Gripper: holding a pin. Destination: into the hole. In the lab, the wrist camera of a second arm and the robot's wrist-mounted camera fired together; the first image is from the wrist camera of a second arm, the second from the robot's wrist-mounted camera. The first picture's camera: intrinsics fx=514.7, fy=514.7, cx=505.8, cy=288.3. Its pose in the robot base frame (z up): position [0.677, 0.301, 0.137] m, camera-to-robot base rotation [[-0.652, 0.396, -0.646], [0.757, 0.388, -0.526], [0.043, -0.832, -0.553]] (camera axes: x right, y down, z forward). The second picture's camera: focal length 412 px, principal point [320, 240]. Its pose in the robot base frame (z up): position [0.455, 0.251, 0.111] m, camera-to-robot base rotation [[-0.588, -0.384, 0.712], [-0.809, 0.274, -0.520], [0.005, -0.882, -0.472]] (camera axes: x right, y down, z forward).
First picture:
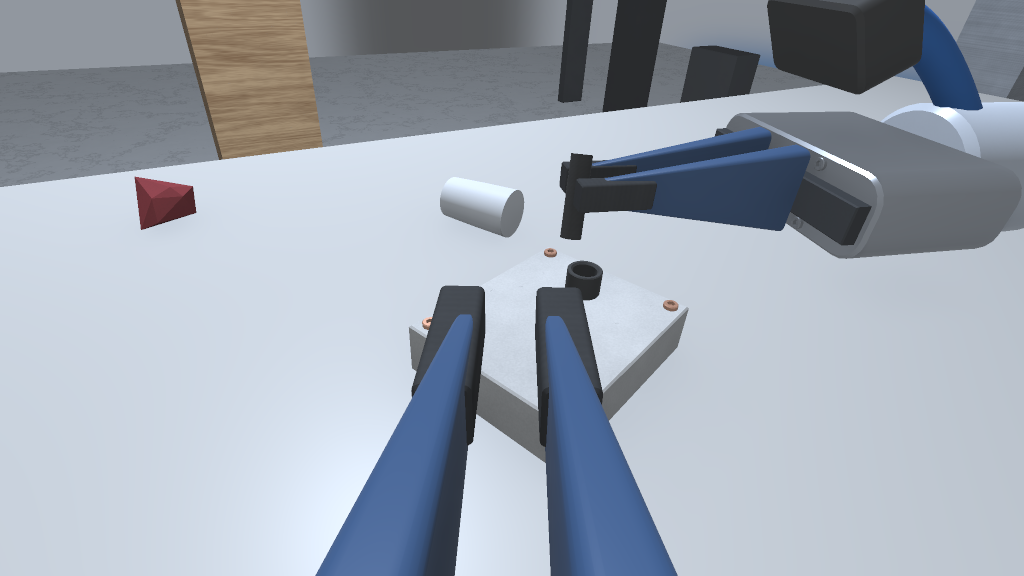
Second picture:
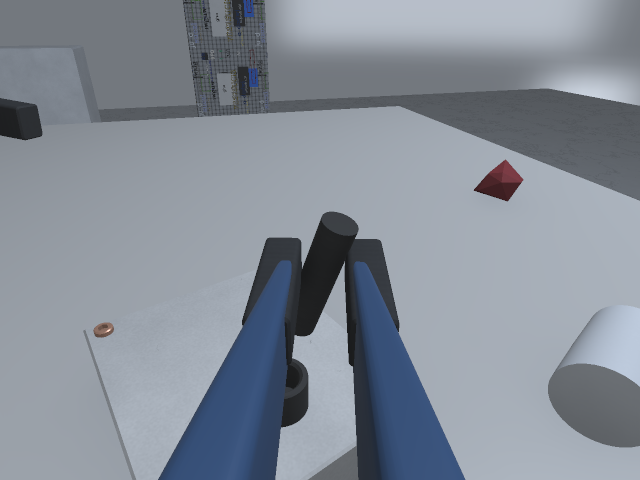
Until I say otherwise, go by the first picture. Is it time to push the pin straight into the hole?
No. Tilt the pin's tail end 19 degrees nearer to the camera, pivoting on its tip. Shift the pin 7.3 mm to the right and 2.0 mm nearer to the camera. Then guide it straight in.
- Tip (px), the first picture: [570, 238]
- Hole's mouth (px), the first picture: [585, 269]
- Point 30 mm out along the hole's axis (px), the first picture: [595, 198]
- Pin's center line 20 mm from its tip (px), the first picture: [577, 185]
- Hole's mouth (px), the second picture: [280, 375]
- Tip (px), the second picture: [299, 323]
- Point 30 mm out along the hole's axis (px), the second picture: [274, 275]
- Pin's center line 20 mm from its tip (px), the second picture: [323, 264]
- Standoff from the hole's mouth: 11.9 mm
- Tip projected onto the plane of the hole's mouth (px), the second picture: [299, 358]
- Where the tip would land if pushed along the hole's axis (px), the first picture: [567, 264]
